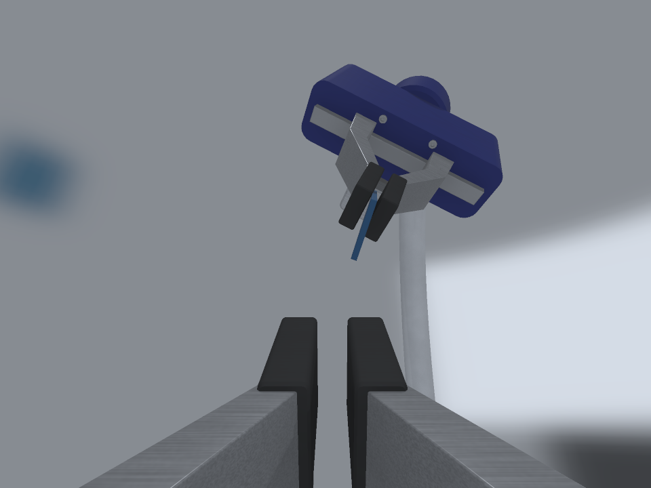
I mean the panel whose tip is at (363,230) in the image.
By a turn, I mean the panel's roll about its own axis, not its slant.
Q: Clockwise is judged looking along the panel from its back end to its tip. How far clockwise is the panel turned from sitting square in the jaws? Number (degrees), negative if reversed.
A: 9
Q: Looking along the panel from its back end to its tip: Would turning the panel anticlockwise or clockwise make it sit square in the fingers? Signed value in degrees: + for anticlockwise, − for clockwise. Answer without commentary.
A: 9
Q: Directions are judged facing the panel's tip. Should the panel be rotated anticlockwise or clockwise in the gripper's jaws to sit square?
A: Clockwise
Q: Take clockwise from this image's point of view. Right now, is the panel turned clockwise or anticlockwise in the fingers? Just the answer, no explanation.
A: Anticlockwise
